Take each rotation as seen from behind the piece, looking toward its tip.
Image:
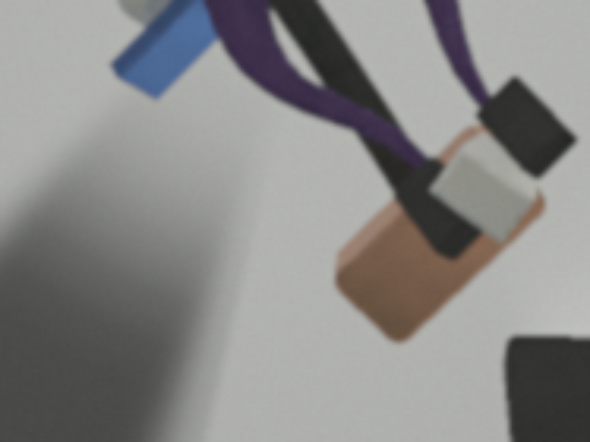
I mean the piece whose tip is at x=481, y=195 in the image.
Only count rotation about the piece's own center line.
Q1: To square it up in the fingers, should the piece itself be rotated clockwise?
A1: no
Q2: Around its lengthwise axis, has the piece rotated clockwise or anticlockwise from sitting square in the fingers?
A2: clockwise
